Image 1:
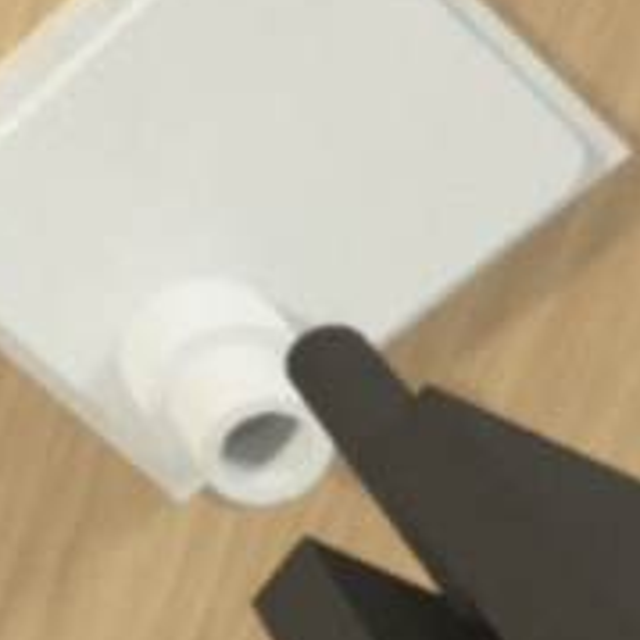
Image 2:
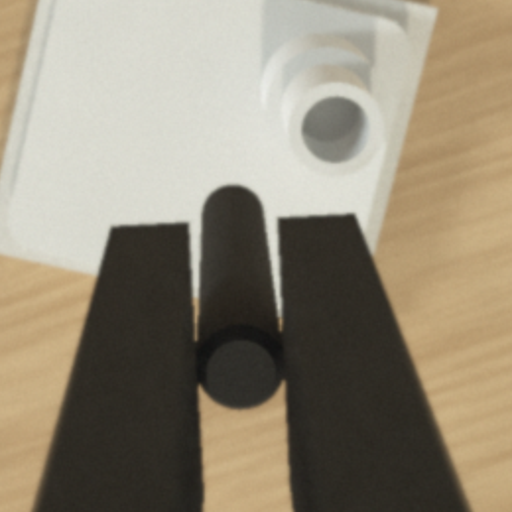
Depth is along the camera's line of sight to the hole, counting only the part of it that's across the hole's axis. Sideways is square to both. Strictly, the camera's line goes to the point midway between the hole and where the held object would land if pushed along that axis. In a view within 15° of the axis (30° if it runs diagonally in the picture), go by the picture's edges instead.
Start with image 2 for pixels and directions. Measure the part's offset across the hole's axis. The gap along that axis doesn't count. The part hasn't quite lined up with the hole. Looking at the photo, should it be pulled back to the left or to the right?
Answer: It should be pulled back to the right.
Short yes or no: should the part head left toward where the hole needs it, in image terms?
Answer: No
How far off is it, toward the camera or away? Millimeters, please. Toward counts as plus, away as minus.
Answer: -3.7 mm
